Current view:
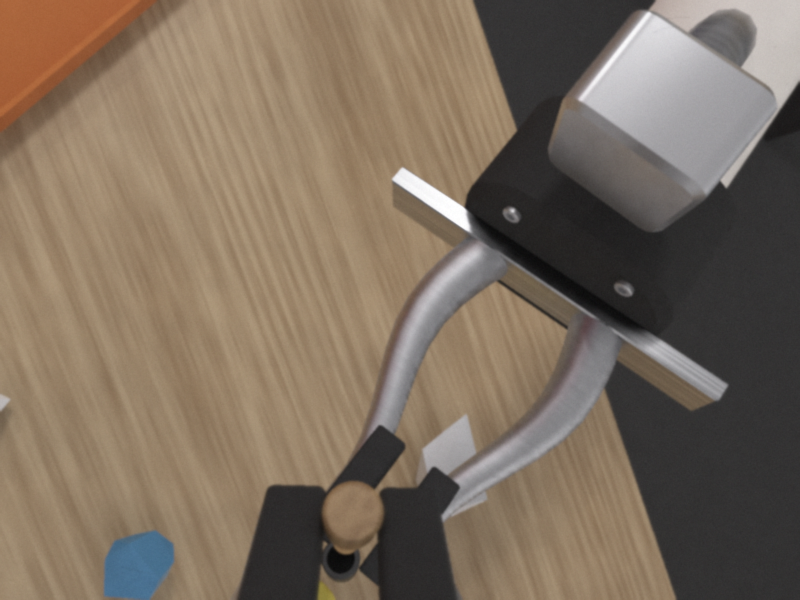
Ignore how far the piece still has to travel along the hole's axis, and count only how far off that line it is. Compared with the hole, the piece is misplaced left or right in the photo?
Right
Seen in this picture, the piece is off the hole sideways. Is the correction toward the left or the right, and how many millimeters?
Toward the left, 1.3 mm
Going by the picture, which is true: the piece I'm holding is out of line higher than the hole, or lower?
higher
